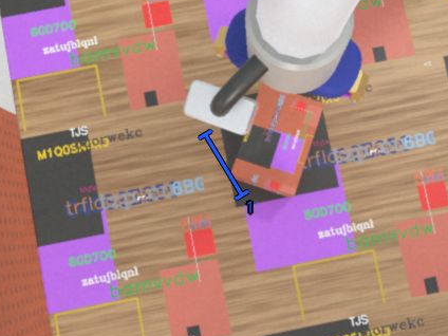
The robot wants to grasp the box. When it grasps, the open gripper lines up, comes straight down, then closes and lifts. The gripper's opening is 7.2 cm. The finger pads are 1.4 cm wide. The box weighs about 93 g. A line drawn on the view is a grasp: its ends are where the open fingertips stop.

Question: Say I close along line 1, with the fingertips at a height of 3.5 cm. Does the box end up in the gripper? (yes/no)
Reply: no
